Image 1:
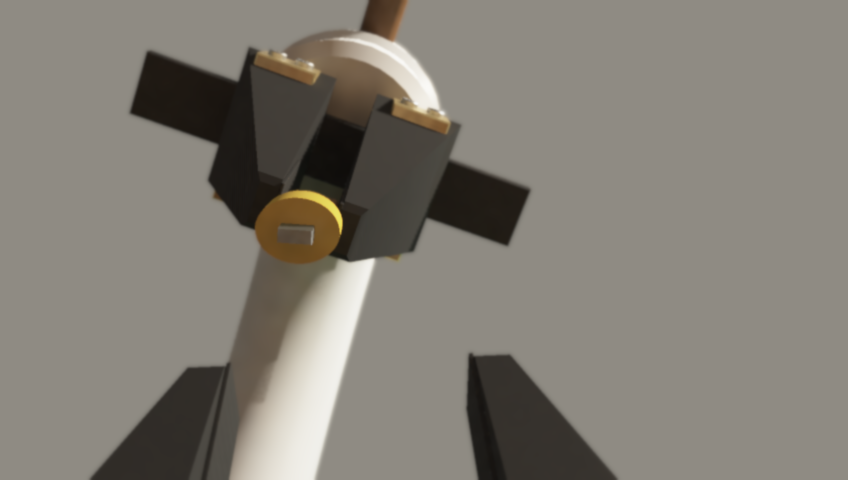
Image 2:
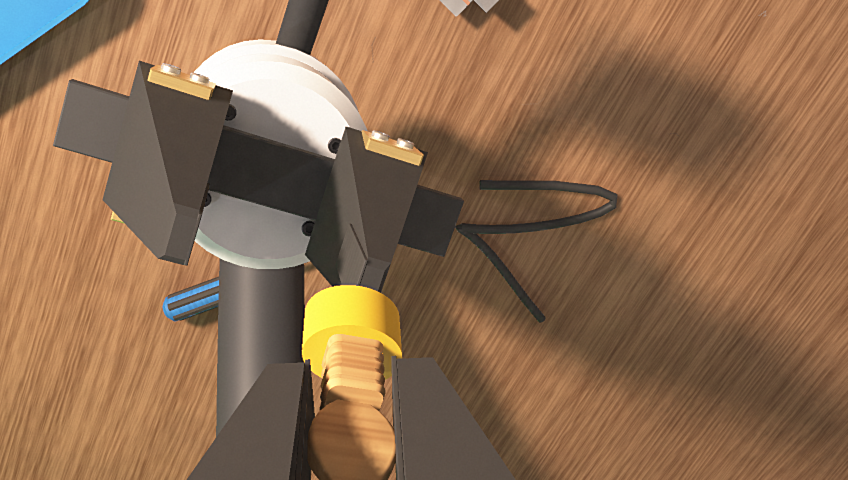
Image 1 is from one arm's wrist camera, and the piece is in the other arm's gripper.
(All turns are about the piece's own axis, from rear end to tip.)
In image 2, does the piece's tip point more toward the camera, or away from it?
away

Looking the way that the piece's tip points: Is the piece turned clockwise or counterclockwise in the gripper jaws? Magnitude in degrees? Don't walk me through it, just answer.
clockwise, 15°

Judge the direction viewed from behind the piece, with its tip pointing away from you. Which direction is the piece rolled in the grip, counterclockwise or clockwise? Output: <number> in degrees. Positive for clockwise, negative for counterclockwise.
15
